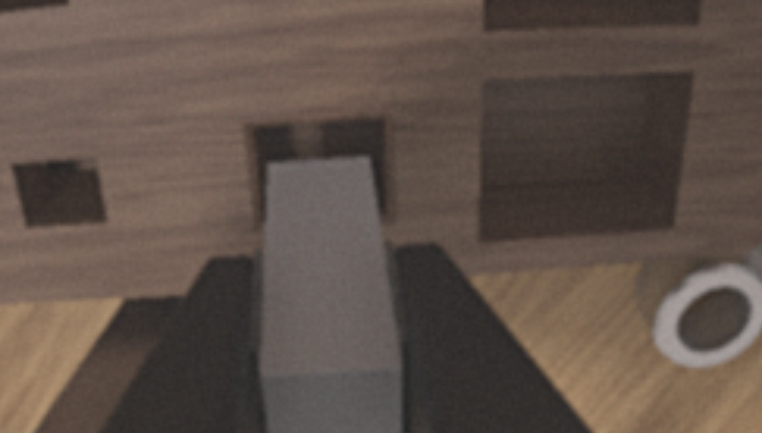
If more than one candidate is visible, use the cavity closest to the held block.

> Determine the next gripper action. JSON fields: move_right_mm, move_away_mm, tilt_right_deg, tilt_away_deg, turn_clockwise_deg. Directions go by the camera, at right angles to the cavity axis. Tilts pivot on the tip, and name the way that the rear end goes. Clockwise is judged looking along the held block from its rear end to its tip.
{"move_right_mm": 0.4, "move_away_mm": -0.4, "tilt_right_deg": 0, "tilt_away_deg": 0, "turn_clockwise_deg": 0}
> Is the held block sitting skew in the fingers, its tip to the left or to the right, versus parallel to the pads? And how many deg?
0°
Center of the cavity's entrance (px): [322, 175]
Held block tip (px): [320, 194]
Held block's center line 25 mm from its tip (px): [326, 286]
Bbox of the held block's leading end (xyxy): [268, 156, 371, 230]
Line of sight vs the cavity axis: 28°
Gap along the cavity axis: 5.5 mm
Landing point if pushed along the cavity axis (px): [320, 177]
